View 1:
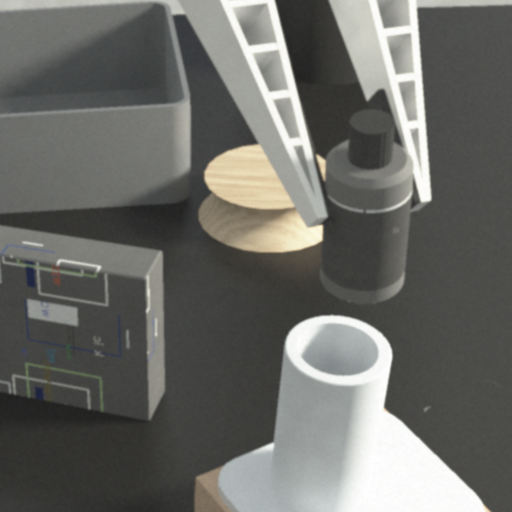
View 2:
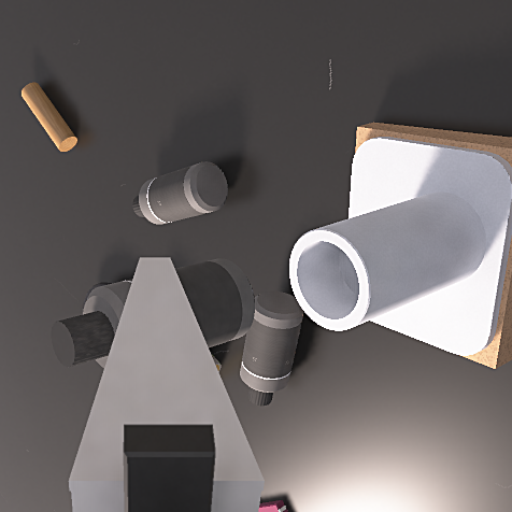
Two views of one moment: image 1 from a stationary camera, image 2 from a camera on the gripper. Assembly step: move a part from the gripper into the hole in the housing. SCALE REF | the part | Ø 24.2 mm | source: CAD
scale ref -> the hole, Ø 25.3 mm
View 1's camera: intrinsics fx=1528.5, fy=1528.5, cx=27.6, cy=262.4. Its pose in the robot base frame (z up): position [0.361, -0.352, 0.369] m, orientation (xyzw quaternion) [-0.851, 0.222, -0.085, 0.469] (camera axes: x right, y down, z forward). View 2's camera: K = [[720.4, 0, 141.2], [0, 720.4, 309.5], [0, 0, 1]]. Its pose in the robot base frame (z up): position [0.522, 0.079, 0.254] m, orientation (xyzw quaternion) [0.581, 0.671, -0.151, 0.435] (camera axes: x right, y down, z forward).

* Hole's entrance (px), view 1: (338, 348)
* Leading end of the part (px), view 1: (361, 281)
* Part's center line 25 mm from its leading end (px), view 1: (366, 215)
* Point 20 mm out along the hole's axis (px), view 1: (345, 299)
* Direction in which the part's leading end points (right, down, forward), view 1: [0.09, 0.77, 0.63]
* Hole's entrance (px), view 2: (326, 280)
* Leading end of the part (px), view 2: (231, 297)
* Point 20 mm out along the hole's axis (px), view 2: (280, 297)
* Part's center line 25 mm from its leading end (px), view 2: (164, 316)
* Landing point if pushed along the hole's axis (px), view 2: (308, 270)
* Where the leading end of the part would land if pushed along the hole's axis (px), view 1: (349, 364)
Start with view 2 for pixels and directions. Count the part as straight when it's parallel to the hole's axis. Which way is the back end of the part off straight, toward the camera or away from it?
Toward the camera, by 3°.
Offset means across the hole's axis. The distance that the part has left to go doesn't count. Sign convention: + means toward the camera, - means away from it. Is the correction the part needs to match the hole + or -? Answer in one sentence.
The correction is +.
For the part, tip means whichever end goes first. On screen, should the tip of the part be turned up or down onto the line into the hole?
up
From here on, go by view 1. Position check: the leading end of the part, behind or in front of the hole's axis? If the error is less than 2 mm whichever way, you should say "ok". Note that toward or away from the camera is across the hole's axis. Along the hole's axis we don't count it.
In front
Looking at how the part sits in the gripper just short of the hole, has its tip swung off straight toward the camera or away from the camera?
Its tip has swung 2° away from the camera.
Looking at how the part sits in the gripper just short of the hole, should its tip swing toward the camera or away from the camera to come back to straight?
Its tip should swing 2° toward the camera.
